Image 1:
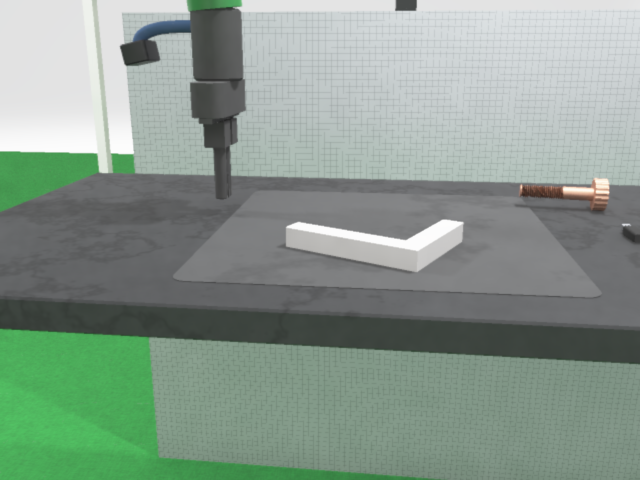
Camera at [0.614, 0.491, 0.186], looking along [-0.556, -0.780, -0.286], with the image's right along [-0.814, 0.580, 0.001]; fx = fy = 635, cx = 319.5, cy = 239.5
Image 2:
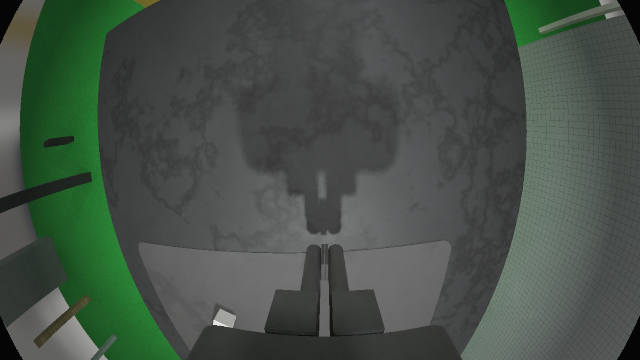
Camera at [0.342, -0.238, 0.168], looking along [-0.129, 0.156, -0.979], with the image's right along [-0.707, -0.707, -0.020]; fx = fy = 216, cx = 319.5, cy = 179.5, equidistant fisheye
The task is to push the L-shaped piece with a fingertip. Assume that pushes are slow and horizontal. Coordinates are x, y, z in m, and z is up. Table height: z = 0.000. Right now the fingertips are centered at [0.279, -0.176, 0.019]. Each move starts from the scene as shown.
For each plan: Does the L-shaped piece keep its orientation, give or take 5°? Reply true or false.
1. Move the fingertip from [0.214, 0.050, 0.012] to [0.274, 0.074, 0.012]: true
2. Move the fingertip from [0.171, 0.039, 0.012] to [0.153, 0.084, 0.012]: false
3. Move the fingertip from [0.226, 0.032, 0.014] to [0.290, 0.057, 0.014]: false
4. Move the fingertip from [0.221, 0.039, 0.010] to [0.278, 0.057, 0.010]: false
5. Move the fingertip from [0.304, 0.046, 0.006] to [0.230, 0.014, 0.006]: false
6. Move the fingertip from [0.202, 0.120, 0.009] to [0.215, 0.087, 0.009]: true
